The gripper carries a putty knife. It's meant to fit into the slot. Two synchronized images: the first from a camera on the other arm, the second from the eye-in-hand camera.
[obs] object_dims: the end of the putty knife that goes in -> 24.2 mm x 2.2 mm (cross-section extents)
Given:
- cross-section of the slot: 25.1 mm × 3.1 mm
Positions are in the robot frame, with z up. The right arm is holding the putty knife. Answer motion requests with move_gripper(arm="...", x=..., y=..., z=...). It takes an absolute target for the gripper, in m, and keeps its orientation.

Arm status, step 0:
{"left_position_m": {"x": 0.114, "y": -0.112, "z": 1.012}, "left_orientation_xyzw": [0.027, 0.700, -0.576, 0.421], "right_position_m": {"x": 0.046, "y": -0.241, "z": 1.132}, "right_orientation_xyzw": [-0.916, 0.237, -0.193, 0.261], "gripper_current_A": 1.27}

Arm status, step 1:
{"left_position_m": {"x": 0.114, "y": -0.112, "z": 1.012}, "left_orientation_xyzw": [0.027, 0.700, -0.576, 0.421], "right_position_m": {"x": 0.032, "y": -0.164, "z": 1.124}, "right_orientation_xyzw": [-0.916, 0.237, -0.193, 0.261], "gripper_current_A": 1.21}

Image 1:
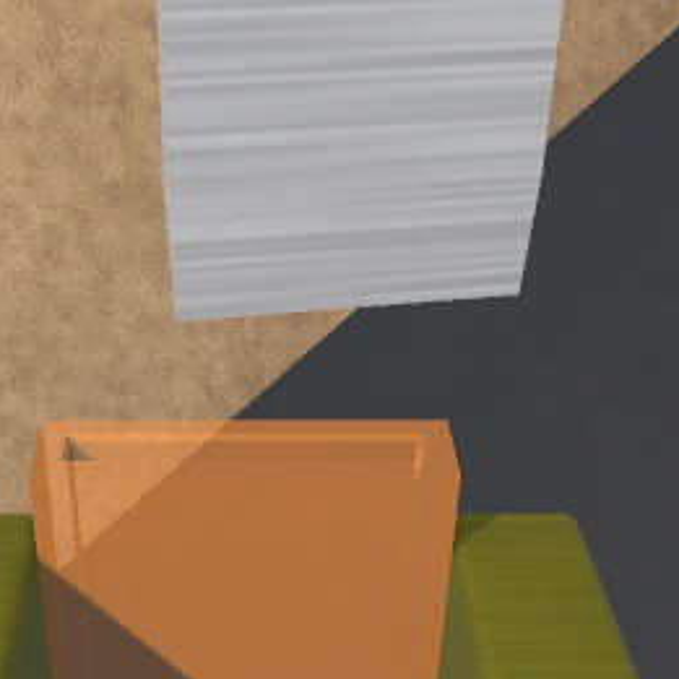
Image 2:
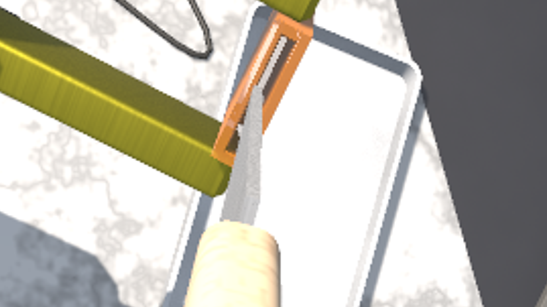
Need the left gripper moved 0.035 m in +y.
move_gripper(arm="left", x=0.114, y=-0.077, z=1.012)

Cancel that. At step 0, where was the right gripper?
{"x": 0.046, "y": -0.241, "z": 1.132}
